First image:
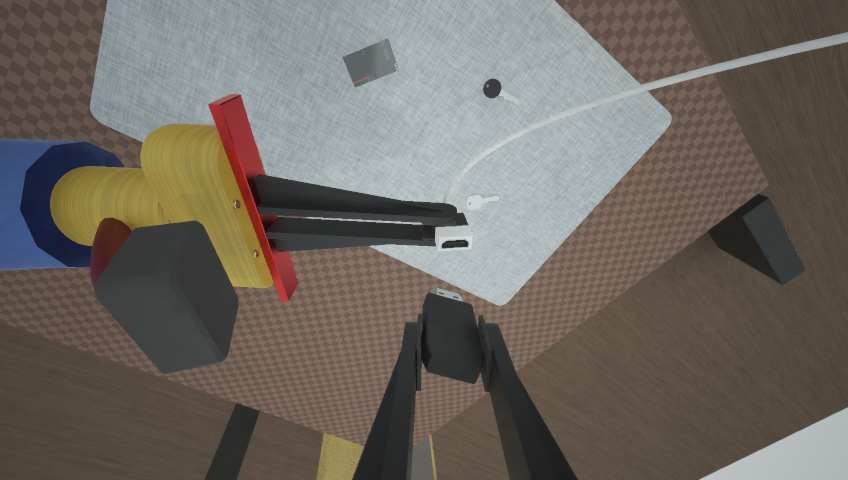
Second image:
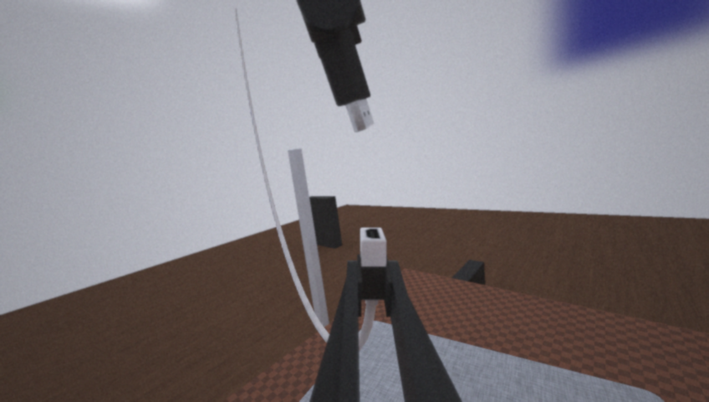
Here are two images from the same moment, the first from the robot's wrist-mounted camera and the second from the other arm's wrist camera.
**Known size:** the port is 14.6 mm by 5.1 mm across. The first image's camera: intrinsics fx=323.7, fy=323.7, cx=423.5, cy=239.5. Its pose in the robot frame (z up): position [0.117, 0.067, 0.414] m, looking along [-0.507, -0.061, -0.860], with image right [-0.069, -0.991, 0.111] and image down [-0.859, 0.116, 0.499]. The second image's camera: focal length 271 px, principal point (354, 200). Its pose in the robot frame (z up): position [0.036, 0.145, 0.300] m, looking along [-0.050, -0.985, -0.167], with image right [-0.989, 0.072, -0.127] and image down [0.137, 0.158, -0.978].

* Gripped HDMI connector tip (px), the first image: (446, 295)
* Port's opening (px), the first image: (455, 243)
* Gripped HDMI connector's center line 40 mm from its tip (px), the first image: (452, 355)
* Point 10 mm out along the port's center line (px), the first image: (459, 255)
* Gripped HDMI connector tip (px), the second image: (364, 128)
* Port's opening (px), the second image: (372, 233)
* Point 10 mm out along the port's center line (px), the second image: (372, 208)
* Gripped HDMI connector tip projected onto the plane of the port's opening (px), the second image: (363, 242)
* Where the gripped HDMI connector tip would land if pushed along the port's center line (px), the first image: (432, 239)

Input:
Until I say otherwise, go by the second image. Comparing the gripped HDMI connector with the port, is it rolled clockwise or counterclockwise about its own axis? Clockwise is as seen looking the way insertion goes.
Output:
Clockwise

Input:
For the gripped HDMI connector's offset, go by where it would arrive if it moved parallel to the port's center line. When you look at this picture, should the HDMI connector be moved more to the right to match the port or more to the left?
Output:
right

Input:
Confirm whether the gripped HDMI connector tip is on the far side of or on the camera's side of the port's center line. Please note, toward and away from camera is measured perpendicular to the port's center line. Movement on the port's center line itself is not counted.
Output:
Camera's side

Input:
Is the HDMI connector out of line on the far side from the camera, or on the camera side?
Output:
On the camera side, 12.4 mm.

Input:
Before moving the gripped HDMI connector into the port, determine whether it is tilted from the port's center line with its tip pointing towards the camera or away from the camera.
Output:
Away

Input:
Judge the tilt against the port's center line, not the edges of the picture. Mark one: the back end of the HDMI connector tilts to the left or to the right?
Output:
left

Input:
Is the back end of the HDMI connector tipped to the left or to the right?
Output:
left

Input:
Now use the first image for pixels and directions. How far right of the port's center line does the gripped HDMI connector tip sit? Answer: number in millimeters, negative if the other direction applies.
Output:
-10.7

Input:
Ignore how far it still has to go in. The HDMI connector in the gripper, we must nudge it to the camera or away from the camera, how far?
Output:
Away from the camera, 7.0 mm.

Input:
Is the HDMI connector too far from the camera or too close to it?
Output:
Too close to the camera, by 7.0 mm.

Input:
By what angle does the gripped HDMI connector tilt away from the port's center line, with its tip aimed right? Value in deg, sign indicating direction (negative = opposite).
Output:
2.7

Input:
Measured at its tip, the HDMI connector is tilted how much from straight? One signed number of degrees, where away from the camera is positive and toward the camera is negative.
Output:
+20.9°

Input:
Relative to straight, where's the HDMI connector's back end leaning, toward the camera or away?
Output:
It's leaning toward the camera.
